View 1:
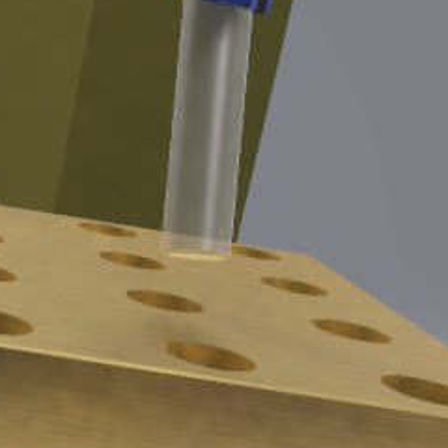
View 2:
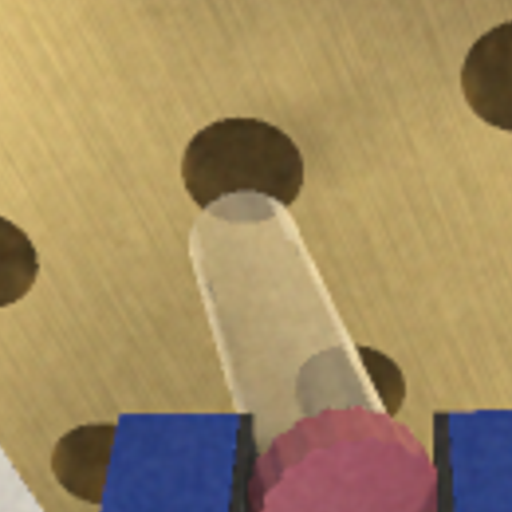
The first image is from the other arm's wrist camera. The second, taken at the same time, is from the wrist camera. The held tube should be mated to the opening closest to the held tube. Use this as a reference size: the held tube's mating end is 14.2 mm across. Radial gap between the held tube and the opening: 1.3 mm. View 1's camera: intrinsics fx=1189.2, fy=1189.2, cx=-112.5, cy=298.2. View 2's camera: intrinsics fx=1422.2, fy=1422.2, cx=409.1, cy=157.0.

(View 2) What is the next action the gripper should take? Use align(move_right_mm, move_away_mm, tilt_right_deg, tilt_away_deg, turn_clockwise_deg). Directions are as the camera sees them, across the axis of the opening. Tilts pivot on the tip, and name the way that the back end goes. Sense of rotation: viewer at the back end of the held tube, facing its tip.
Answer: align(-1.2, -4.0, -12, 11, 0)
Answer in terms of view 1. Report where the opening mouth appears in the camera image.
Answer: (164, 300)
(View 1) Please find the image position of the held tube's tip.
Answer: (195, 256)
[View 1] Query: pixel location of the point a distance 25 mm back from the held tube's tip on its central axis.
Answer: (205, 138)
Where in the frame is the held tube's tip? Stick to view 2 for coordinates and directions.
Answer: (241, 238)
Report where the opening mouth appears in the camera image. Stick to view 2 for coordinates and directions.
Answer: (242, 171)
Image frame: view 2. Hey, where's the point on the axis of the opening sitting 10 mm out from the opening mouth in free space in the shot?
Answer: (236, 209)
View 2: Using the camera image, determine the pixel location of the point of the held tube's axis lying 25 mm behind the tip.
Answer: (274, 322)
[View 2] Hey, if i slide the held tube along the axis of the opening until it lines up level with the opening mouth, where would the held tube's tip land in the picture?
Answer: (247, 197)
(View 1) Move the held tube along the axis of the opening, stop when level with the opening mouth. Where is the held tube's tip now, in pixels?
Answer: (184, 305)
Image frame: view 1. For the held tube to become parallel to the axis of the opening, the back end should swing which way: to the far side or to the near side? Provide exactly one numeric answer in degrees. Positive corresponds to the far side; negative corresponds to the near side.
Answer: -14
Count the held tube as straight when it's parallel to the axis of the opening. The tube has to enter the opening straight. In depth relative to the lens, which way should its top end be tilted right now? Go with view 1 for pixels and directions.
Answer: Toward the lens
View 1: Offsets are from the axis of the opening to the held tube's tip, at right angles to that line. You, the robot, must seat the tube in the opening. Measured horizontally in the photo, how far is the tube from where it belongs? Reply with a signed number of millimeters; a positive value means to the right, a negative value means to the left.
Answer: +4.1 mm
